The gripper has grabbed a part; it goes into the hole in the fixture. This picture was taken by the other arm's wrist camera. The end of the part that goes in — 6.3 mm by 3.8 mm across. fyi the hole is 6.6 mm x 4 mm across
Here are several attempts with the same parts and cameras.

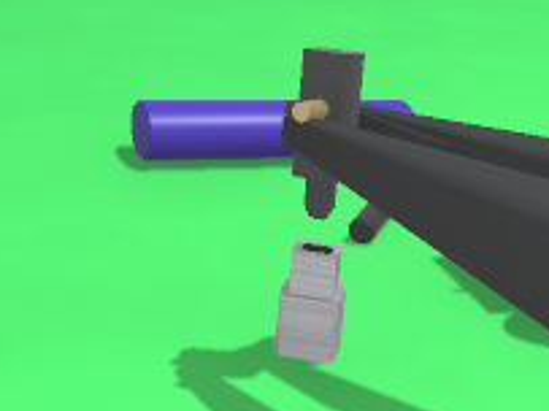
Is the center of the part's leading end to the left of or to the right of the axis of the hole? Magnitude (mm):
0.6 mm left
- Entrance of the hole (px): (317, 248)
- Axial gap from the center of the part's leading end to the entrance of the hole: 10.0 mm

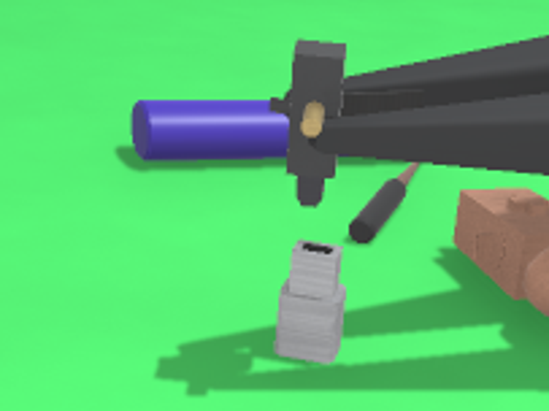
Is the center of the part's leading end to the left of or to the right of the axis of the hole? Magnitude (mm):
3.0 mm left
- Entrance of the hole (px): (317, 248)
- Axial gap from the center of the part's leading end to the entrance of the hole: 11.2 mm
